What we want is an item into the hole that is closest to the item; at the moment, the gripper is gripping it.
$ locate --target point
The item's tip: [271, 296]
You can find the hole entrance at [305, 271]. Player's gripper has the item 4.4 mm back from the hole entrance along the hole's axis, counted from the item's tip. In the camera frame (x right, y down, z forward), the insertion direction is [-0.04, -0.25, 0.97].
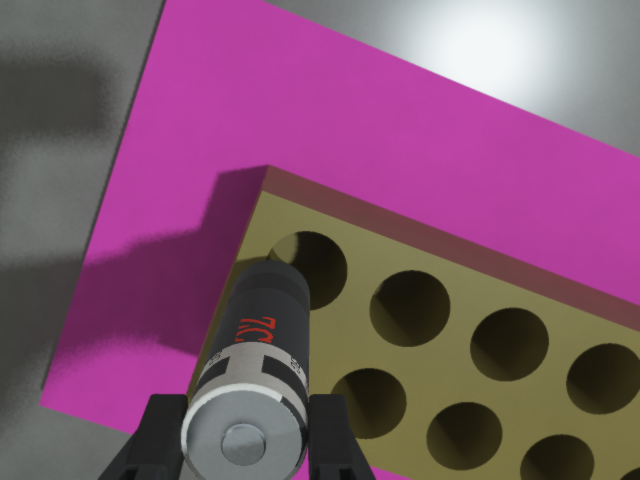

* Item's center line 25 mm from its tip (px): [264, 333]
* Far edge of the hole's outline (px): [305, 311]
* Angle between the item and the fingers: 4°
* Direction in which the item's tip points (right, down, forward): [-0.01, -0.26, 0.97]
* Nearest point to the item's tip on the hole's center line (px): [306, 276]
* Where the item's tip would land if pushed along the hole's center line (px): [271, 291]

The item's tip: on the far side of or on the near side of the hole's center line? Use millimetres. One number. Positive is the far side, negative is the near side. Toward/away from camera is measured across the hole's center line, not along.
5.8

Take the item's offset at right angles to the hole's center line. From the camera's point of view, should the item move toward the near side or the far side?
Toward the near side.

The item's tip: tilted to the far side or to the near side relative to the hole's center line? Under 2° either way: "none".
none

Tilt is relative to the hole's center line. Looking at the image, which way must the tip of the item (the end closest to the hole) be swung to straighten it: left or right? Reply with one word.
left

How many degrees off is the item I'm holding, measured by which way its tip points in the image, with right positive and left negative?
2°
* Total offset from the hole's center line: 11.0 mm
